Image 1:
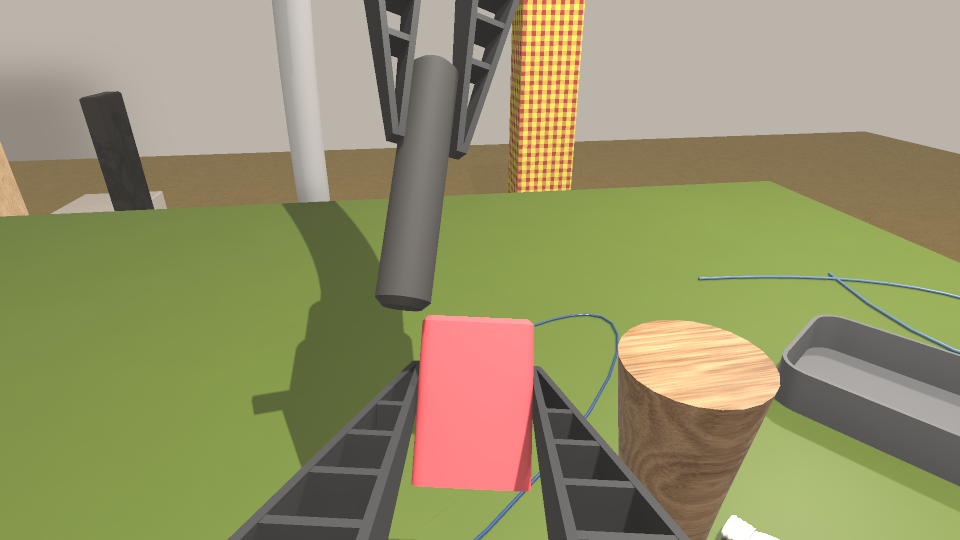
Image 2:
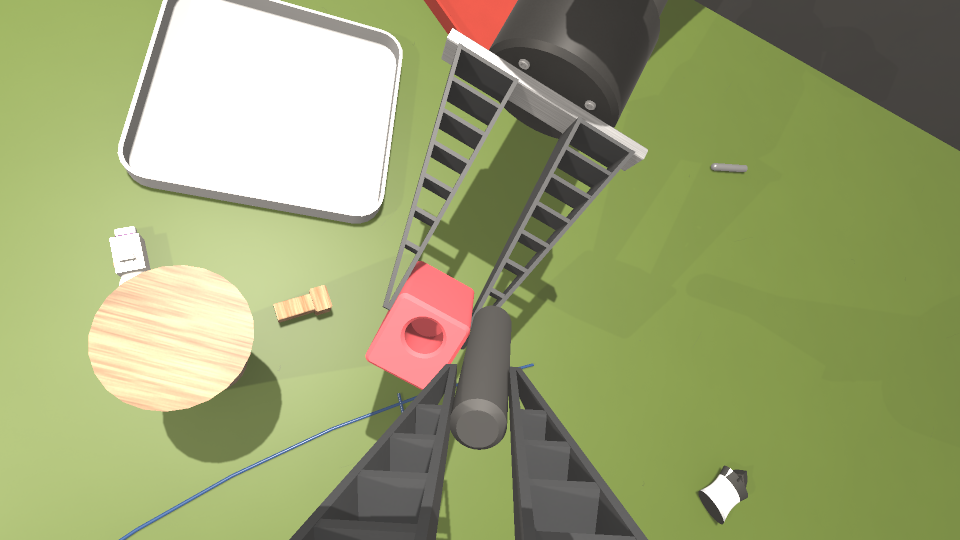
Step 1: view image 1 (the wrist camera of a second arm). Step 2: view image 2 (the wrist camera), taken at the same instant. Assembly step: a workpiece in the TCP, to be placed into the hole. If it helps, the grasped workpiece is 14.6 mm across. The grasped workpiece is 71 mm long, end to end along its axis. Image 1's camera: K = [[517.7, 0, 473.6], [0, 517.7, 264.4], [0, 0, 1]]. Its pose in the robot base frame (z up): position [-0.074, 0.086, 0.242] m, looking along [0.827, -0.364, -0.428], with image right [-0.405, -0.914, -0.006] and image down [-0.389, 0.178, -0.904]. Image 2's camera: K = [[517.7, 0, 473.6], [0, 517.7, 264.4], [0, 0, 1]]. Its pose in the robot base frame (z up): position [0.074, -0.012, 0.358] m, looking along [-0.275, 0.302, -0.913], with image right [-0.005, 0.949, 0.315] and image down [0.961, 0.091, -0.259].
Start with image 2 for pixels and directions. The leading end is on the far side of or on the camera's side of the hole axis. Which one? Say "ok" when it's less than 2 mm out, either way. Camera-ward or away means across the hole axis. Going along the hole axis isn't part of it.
camera's side

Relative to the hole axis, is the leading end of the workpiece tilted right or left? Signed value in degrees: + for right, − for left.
+3

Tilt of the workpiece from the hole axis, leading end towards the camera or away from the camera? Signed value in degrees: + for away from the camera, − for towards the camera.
+1
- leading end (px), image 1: (401, 307)
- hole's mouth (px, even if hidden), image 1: (476, 321)
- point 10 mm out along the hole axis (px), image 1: (477, 288)
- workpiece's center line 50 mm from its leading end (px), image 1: (425, 132)
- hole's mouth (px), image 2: (423, 337)
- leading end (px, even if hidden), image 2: (492, 321)
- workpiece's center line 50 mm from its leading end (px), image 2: (483, 386)
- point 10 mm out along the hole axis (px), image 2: (419, 349)
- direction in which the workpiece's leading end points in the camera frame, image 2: [0.09, -0.27, 0.96]
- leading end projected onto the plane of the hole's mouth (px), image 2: (492, 321)
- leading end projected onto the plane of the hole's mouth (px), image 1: (401, 309)
